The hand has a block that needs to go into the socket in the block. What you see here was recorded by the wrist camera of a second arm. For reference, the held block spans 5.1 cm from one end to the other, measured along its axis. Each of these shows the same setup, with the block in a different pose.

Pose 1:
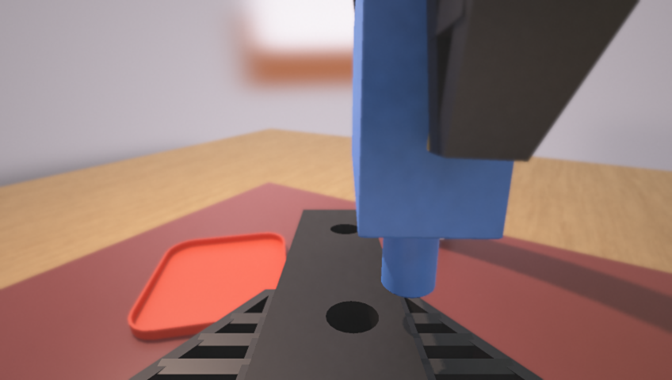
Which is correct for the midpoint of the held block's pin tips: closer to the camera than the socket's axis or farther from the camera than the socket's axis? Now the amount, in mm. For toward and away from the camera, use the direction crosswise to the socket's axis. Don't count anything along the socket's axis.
Farther, 1 mm
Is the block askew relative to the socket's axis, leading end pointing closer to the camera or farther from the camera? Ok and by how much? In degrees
Farther, 2 deg
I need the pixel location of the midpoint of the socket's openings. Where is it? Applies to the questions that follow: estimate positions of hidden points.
[347, 260]
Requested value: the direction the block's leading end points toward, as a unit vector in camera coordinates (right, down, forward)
[0.00, 0.96, 0.27]

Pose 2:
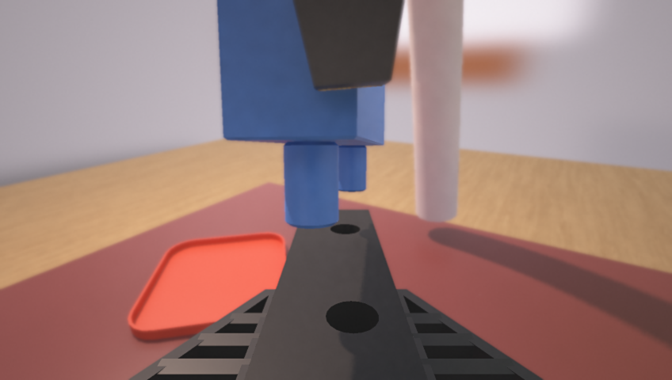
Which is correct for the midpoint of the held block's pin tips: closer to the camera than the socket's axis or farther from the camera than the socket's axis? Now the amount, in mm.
Farther, 1 mm
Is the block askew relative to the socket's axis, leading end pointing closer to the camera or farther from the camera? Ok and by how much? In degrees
Closer, 6 deg
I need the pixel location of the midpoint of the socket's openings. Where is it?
[347, 260]
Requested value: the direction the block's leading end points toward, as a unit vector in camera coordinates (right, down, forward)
[0.00, 0.99, 0.12]

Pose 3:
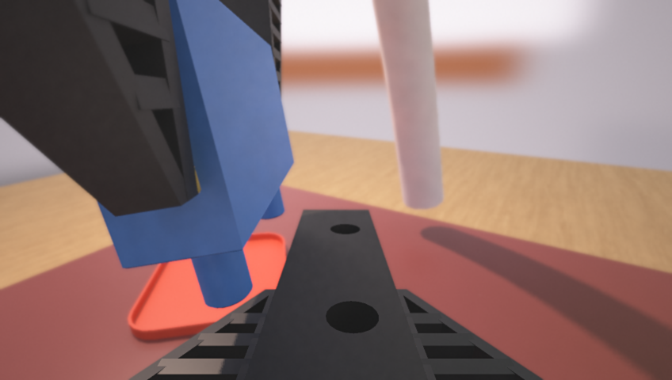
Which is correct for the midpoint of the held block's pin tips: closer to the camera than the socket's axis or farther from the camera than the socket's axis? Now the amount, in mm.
Farther, 8 mm
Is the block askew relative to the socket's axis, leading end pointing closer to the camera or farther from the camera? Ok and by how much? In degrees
Farther, 2 deg
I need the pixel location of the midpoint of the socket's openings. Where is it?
[347, 260]
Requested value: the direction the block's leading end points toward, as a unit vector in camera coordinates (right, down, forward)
[0.16, 0.95, 0.27]

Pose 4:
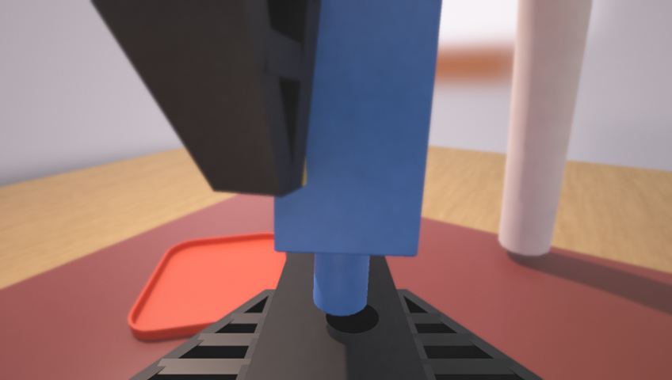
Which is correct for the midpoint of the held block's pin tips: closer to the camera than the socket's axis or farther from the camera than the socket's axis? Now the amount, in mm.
Closer, 1 mm
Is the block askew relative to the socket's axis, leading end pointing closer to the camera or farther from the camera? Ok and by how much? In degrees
Closer, 1 deg
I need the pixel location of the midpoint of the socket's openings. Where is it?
[347, 260]
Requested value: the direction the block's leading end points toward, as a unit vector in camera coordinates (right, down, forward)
[-0.04, 0.98, 0.21]

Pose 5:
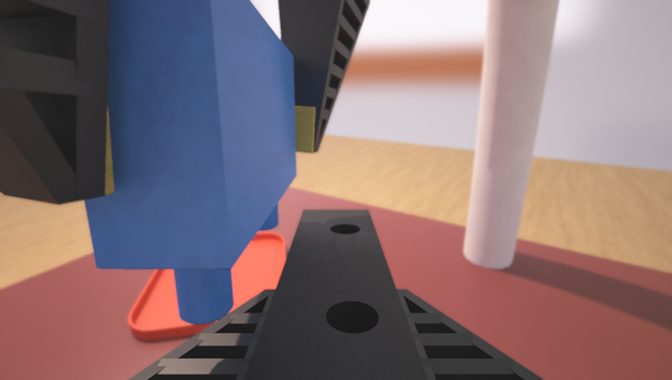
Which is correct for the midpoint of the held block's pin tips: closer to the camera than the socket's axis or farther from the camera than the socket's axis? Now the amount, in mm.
Farther, 4 mm
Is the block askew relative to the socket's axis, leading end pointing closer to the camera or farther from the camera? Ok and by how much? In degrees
0 deg
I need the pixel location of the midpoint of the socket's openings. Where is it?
[347, 260]
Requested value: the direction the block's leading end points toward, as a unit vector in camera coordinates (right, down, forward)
[0.00, 0.97, 0.23]

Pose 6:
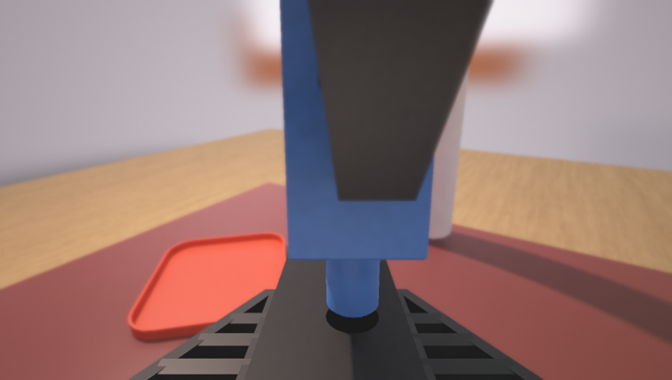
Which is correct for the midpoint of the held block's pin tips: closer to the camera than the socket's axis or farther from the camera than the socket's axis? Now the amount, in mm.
0 mm
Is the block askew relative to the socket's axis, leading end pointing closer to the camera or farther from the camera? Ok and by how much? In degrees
0 deg
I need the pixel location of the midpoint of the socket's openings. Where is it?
[347, 260]
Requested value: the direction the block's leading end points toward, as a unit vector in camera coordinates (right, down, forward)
[0.00, 0.97, 0.23]

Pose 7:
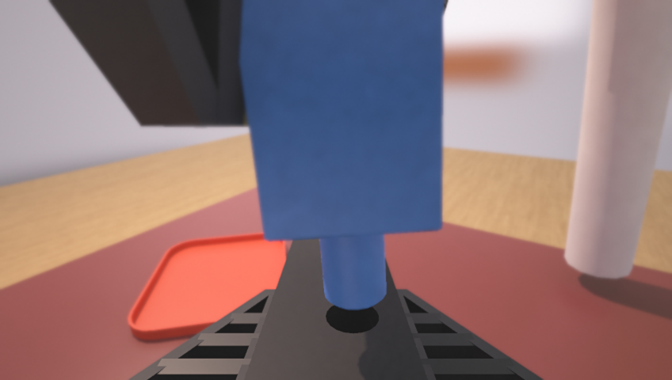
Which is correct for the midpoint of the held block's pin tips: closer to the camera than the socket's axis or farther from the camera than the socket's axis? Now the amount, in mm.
Closer, 8 mm
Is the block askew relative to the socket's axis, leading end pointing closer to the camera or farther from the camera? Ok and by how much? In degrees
Farther, 1 deg
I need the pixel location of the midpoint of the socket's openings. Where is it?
[347, 260]
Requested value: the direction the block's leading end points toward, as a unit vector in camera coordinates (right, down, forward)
[0.07, 0.97, 0.24]

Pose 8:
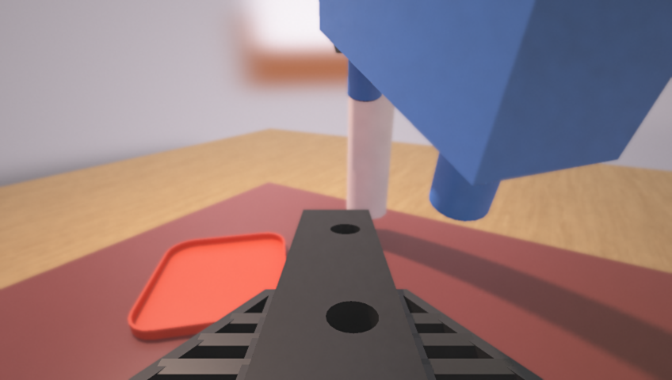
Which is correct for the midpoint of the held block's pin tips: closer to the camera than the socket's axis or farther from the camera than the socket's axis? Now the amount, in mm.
Closer, 3 mm
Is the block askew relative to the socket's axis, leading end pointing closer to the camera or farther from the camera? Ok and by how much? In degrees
Farther, 25 deg
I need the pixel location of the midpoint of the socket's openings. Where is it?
[347, 260]
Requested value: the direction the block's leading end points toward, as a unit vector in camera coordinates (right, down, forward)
[0.00, 0.78, 0.62]
